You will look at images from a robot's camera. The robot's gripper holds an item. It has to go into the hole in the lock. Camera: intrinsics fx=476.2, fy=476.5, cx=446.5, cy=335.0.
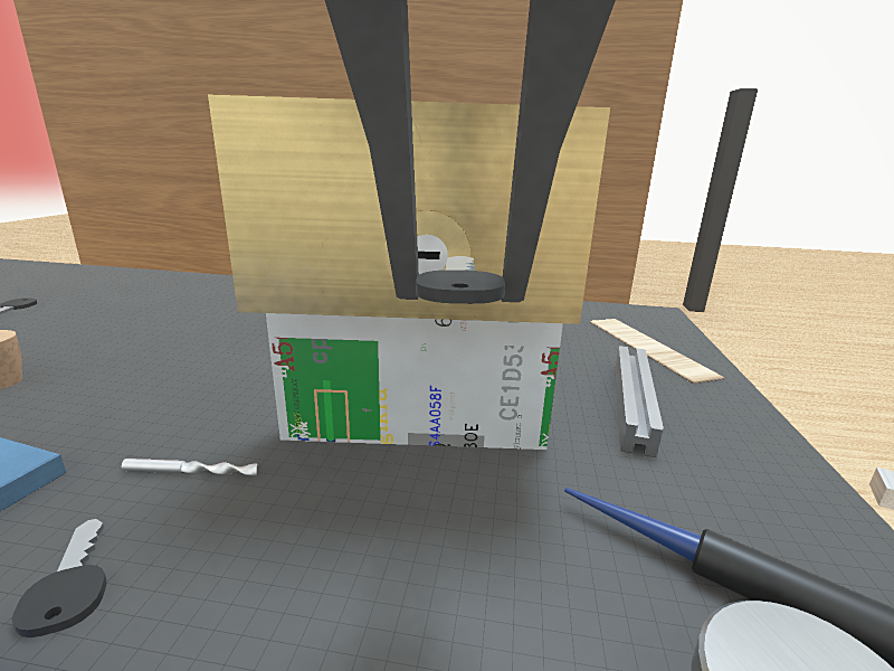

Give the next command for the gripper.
Move the item 11.2 mm to the left and 2.6 mm toward the bottom of the picture. Then guide it straight in.
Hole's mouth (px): (427,255)
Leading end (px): (461,259)
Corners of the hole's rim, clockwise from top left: (414,250), (440,251), (439,259), (414,258)
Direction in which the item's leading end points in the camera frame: [0.03, -0.34, 0.94]
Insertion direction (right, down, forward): [0.02, -0.37, 0.93]

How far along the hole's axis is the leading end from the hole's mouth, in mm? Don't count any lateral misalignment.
Unclear from nearly end-on: probably 3 to 21 mm. A look from the side would help.
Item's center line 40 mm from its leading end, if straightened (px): (462,298)
